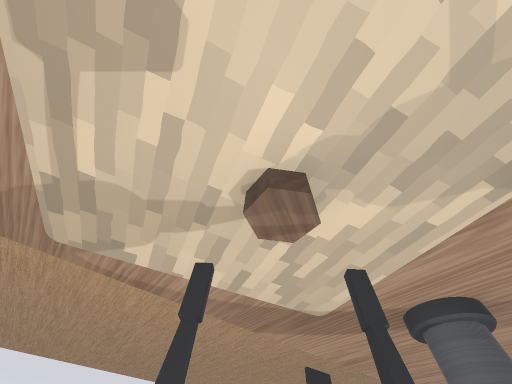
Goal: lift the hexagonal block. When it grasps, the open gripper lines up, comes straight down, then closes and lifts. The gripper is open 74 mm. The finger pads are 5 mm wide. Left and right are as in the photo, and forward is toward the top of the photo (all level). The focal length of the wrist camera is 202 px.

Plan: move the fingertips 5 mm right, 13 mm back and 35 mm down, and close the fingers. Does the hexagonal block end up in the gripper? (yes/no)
no

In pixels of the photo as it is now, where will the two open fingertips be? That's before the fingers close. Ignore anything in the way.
(232, 236) and (332, 239)

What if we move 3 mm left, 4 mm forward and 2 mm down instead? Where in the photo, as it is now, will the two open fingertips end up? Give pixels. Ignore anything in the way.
(208, 259) and (339, 264)

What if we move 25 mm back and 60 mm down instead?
(232, 224) and (316, 227)

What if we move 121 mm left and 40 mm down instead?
(67, 213) and (163, 217)

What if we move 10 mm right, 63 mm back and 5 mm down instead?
(238, 309) and (334, 314)

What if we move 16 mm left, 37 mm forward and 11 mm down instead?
(179, 203) and (324, 207)

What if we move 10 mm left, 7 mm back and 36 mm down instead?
(212, 228) and (313, 232)

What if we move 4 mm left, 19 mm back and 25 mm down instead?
(219, 251) and (321, 255)

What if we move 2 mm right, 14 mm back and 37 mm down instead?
(228, 234) and (326, 238)
